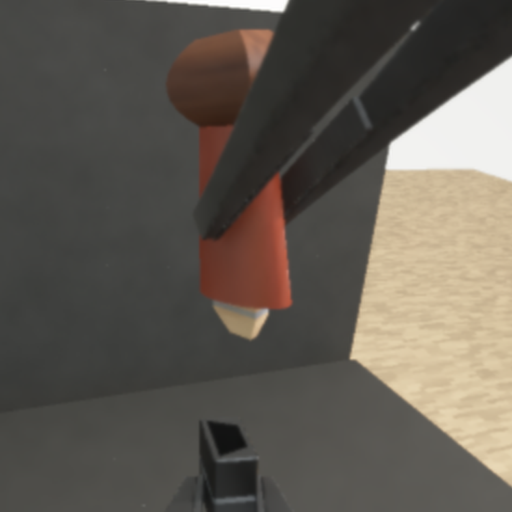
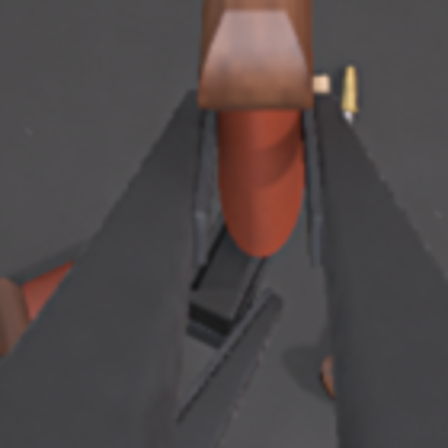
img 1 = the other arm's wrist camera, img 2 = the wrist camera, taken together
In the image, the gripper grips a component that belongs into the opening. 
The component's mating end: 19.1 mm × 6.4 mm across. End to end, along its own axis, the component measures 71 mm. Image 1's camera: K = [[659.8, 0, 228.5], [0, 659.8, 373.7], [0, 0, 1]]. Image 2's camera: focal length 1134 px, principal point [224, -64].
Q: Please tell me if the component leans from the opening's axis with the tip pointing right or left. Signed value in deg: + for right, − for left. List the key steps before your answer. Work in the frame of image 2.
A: Tip at [261, 194]
50 mm back along its center line: [258, 42]
If it were straight, that would be at [278, 55]
The difference has a component of 21.5 px left
At about 6.6 px/mm, that's 21.5 / 6.6 = 3.3 mm
Its tail end leans asin(3.3 / 50) = 4° that way, so its tip points right
Answer: 4

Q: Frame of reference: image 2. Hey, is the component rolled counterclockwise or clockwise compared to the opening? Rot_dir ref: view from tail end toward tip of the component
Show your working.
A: Across its tip, its midline runs from [253, 194] to [269, 194]
Matched to the opening, that would run from [253, 191] to [269, 197]
So it's rolled about 24° counterclockwise
Answer: counterclockwise

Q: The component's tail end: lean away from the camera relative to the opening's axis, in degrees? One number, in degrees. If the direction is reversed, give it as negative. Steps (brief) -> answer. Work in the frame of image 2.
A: Tip at [261, 194]
50 mm back along its center line: [258, 42]
If it were straight, that would be at [278, 55]
The difference has a component of 10.9 px away from the camera
At about 5.65 px/mm, that's 10.9 / 5.65 = 1.9 mm
Its tail end leans asin(1.9 / 50) = 2° that way, so its tip points towards the camera
Answer: 2
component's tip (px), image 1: [244, 334]
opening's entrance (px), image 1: [227, 436]
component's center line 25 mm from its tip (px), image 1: [240, 238]
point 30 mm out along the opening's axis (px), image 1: [230, 332]
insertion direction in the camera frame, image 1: [-0.02, 0.93, 0.36]
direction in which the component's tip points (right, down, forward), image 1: [0.05, 0.93, 0.36]
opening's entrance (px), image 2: [231, 251]
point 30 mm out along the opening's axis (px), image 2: [236, 189]
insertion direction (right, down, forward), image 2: [-0.02, 0.60, 0.80]
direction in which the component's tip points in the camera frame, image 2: [0.04, 0.64, 0.77]
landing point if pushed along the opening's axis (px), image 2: [254, 252]
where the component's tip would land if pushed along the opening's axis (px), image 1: [241, 432]
